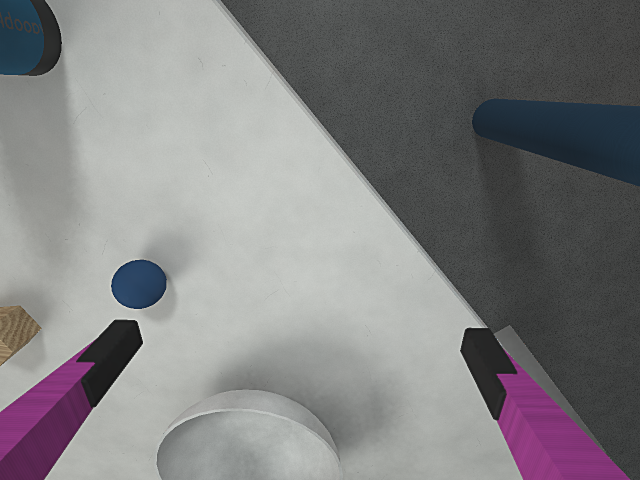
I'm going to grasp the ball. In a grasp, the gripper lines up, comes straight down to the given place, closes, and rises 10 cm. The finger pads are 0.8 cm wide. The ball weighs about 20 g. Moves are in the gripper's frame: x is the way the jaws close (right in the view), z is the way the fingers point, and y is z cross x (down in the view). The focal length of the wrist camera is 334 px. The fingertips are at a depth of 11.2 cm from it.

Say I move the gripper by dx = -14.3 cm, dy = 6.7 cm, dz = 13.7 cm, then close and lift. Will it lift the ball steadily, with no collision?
Yes

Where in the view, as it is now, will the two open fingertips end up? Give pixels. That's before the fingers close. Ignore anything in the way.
(73, 282) and (205, 285)

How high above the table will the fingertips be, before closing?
2.4 cm

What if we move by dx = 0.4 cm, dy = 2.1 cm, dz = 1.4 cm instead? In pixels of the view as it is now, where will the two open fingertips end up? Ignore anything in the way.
(179, 350) and (449, 357)

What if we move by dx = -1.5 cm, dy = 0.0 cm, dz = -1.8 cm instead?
(59, 371) and (431, 382)

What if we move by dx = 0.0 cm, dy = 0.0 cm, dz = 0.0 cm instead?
(141, 331) and (462, 339)

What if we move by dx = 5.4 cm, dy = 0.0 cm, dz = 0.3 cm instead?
(301, 330) and (624, 338)
